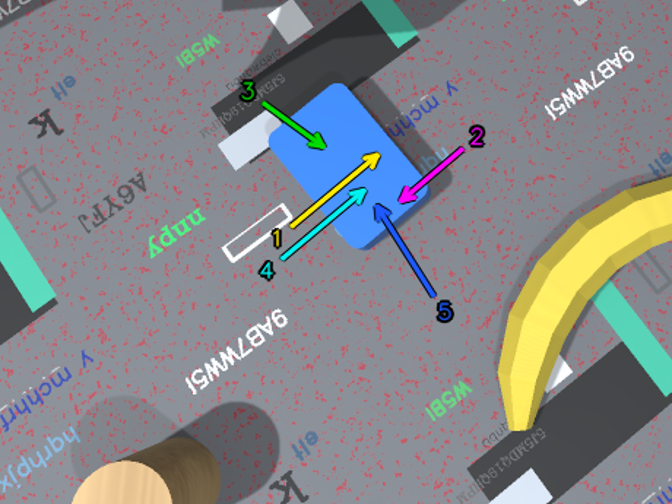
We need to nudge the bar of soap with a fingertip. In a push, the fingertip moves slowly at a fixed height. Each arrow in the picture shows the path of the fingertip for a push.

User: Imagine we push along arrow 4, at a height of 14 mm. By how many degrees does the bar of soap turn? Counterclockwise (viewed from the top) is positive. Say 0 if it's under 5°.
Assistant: 24
